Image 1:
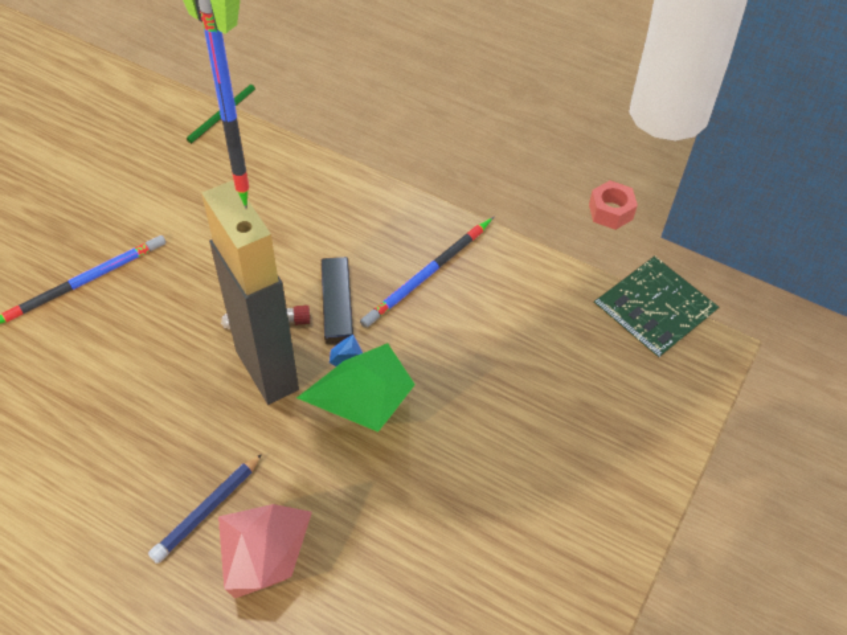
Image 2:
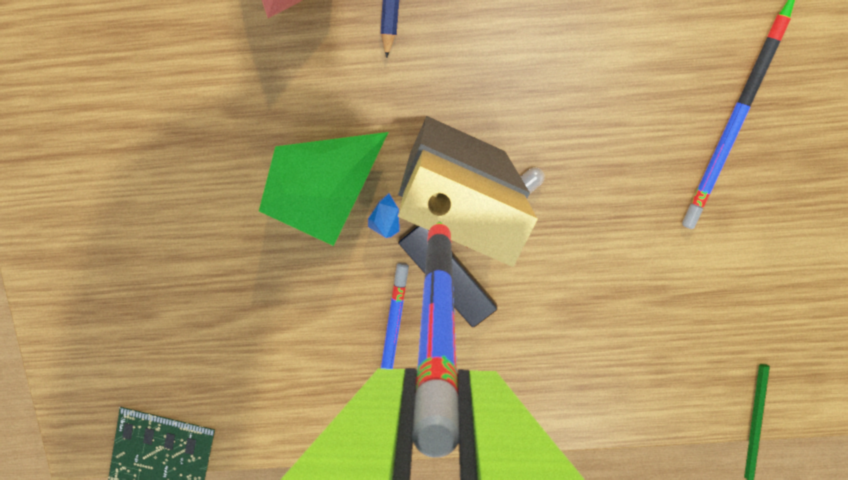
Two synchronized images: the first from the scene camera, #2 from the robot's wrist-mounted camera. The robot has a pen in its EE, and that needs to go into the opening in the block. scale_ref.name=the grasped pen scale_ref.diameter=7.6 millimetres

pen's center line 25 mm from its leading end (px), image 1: [240, 177]
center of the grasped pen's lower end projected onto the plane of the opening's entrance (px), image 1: [248, 222]

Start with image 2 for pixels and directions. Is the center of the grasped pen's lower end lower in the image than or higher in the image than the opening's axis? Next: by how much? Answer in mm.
4.0 mm lower

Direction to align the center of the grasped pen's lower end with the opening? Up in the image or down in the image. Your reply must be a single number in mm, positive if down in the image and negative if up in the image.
-4.0
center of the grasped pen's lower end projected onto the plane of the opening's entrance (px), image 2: [439, 215]
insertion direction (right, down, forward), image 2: [0.02, -0.27, 0.96]
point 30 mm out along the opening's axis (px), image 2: [439, 224]
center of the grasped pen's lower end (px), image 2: [439, 222]
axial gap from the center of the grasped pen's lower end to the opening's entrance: 10.6 mm
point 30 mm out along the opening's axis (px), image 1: [236, 189]
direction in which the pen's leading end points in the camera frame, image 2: [0.03, -0.26, 0.96]
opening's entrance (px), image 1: [244, 226]
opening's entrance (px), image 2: [439, 204]
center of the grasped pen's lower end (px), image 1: [246, 209]
